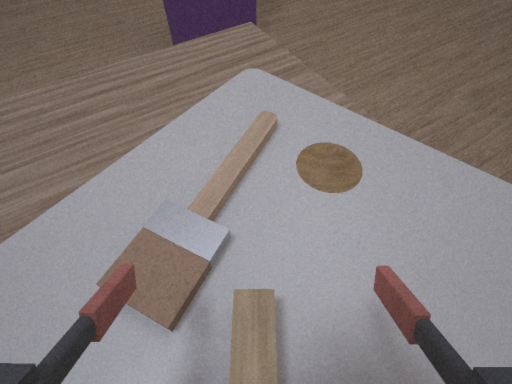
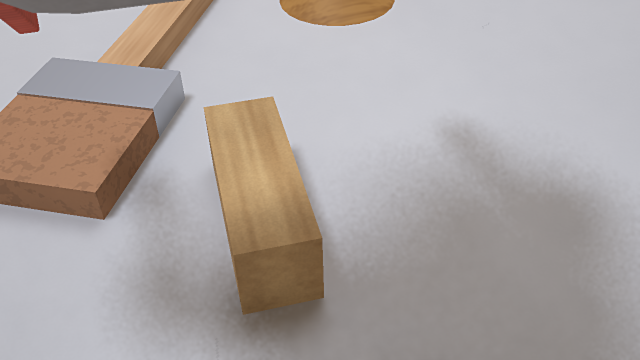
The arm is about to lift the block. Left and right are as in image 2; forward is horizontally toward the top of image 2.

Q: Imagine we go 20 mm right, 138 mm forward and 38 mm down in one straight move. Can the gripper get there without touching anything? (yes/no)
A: yes
